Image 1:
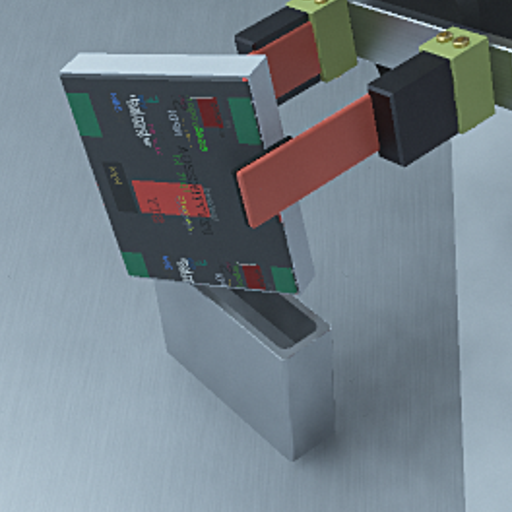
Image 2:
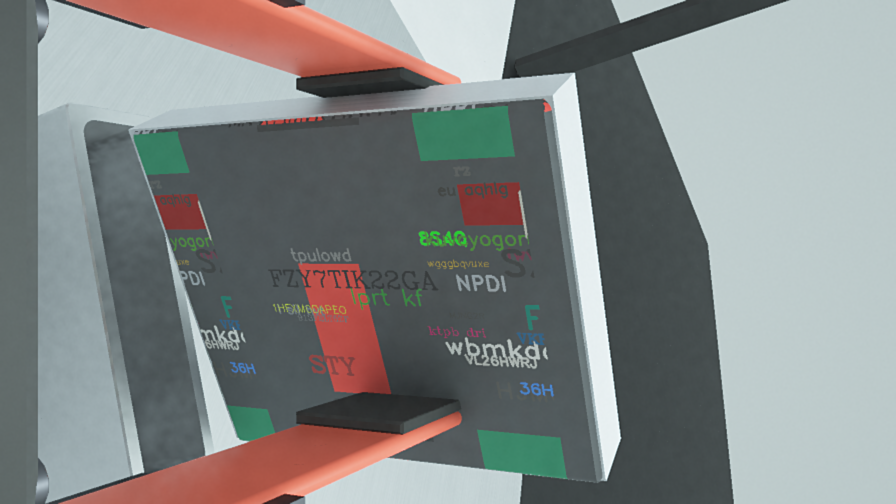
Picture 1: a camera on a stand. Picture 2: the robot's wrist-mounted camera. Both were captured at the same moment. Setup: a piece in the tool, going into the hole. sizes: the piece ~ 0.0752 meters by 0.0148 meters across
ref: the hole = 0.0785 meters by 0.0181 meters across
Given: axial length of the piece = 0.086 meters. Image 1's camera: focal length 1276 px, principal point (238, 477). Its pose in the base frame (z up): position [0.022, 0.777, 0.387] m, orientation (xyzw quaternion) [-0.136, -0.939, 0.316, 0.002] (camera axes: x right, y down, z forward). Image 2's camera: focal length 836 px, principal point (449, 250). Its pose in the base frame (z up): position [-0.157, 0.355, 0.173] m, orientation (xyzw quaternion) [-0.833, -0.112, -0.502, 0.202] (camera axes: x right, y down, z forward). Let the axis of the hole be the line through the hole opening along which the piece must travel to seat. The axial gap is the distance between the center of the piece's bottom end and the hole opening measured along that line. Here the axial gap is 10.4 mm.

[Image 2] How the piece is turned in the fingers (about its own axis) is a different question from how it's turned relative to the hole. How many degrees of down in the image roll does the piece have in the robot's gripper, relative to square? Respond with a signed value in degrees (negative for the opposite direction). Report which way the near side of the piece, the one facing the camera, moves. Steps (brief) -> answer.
Across its leading end, its midline runs from (151, 121) to (253, 422)
Square in the fingers, that would run from (206, 115) to (206, 453)
So it's rolled about 26° down in the image
Answer: 26

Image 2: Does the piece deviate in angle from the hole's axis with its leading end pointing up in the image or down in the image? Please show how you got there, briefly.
Leading end at (206, 284)
50 mm back along its center line: (408, 288)
If it were straight, that would be at (402, 231)
The difference has a component of 57.3 px down in the image
At about 5.14 px/mm, that's 57.3 / 5.14 = 11.1 mm
Its tail end leans asin(11.1 / 50) = 13° that way, so its leading end points up in the image
Answer: Up

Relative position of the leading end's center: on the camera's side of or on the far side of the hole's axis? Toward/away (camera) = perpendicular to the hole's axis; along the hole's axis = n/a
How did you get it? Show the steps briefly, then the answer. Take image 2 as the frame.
Image 2: leading end at (206, 284), hole at (146, 297)
Image 1: leading end at (219, 275), hole at (236, 284)
Let g be the gap along the axis, d the offset away from image 2's camera, and s the offset downward in image 2
s ≈ 0.7 mm
In image 2 it looks 12.6 mm out along the axis: 0.71 g + 0.7 d = 12.6
In image 1 it looks 4.2 mm out along the axis: 0.71 g - 0.47 d + 0.52 s = 4.2
Solving: g = 10.4 mm, d = 7.5 mm
Answer: Far side

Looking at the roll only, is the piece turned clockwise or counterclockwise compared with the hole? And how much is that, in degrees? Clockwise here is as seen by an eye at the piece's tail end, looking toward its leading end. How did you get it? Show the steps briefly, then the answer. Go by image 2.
Across its leading end, its midline runs from (151, 121) to (253, 422)
Matched to the hole, that would run from (204, 114) to (207, 453)
So it's rolled about 25° counterclockwise
Answer: Counterclockwise, 25°

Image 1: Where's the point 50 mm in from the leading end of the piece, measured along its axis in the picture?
(185, 159)

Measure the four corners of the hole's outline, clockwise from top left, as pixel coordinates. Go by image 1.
(156, 245), (192, 223), (321, 327), (284, 352)

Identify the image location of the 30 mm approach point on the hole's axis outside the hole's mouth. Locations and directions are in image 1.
(229, 226)

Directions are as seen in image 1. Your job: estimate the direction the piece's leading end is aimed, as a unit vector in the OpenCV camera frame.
[0.22, 0.71, 0.67]

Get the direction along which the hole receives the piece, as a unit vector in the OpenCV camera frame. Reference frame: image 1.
[0.08, 0.59, 0.80]

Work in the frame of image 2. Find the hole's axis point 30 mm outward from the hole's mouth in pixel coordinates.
(255, 267)

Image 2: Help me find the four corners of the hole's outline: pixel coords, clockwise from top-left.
(80, 117), (145, 127), (208, 468), (147, 490)

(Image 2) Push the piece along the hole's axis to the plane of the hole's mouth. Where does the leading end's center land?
(171, 294)

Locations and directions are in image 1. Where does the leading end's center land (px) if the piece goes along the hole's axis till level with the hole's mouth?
(221, 295)

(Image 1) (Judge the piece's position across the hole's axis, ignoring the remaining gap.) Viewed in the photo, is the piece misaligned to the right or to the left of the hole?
Left

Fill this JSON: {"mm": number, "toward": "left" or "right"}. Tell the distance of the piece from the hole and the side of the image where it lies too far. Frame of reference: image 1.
{"mm": 6.0, "toward": "left"}

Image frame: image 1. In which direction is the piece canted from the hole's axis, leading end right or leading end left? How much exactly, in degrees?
Right, 7°
